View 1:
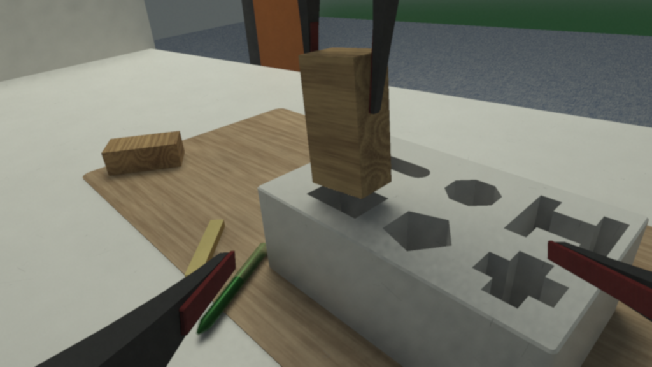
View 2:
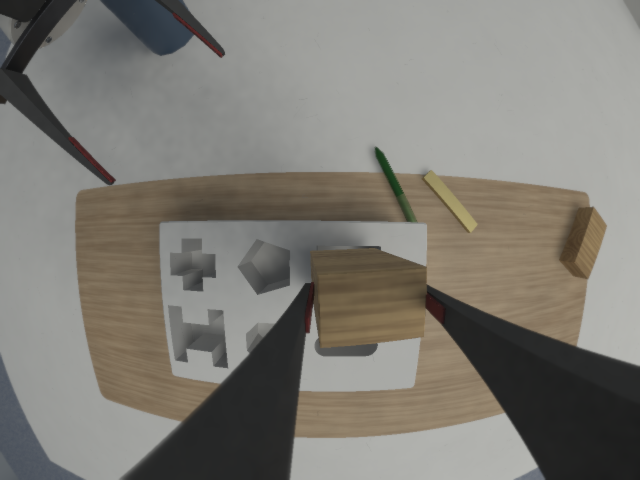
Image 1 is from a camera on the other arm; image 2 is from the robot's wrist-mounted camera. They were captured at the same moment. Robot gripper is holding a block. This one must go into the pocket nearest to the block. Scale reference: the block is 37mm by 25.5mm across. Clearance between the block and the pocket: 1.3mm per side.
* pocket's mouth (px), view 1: (346, 196)
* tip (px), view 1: (351, 182)
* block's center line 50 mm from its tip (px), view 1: (345, 95)
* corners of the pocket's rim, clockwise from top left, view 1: (306, 193), (339, 176), (388, 198), (355, 218)
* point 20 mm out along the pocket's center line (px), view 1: (345, 165)
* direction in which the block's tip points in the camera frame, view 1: [0.09, 0.91, 0.41]
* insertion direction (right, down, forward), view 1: [0.05, 0.87, 0.48]
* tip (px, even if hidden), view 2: (343, 271)
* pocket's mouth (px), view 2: (348, 268)
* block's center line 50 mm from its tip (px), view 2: (361, 292)
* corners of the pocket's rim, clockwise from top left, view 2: (316, 245), (380, 246), (379, 291), (316, 290)
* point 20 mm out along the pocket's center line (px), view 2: (351, 273)
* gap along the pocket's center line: 10.3 mm
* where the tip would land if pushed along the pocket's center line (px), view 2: (342, 268)
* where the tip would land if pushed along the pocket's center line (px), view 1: (351, 198)
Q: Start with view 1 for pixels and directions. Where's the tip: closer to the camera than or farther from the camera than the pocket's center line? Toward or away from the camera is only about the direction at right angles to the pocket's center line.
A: closer
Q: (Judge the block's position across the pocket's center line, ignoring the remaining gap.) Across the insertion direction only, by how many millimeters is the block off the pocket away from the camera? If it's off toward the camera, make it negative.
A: -2.8 mm
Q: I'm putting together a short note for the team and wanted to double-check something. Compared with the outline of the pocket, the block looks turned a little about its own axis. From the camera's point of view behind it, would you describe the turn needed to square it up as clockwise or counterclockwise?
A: Clockwise
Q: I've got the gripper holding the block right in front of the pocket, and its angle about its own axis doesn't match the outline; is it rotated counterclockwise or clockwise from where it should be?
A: It's rotated 3° counterclockwise from where it should be.
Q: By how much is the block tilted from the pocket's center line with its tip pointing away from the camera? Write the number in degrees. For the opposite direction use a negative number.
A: -4
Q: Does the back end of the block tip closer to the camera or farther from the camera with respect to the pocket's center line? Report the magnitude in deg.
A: farther, 4 degrees
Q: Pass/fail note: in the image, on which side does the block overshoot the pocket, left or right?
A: Right
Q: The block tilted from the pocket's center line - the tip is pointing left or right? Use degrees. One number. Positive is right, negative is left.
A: 2
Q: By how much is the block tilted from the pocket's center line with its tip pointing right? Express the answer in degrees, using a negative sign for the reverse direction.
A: 2
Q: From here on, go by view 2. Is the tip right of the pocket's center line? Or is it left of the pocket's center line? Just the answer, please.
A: left
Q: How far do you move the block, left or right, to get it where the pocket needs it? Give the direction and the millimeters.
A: 4.0 mm right
